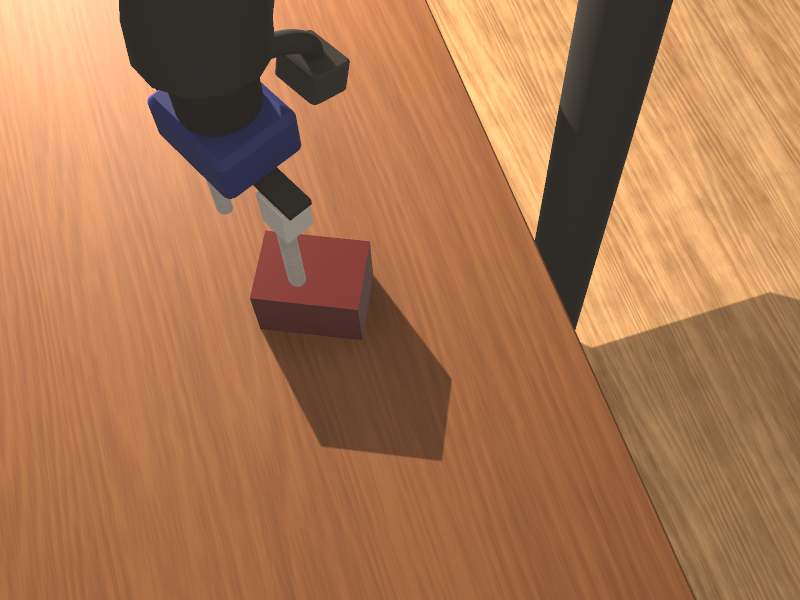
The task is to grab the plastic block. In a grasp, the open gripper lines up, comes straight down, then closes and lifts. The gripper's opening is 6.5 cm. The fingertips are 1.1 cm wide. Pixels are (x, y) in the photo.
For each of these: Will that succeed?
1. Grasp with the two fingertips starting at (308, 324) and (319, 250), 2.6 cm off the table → Yes
